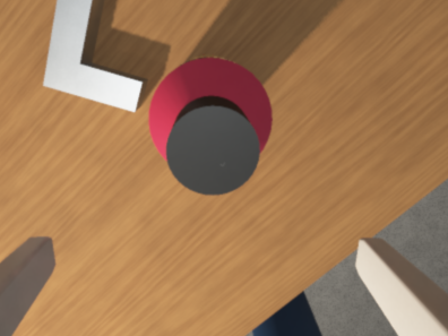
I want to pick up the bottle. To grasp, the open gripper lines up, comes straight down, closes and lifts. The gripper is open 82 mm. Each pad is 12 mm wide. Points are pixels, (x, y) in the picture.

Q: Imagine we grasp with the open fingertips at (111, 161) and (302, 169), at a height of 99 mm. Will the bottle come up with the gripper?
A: No
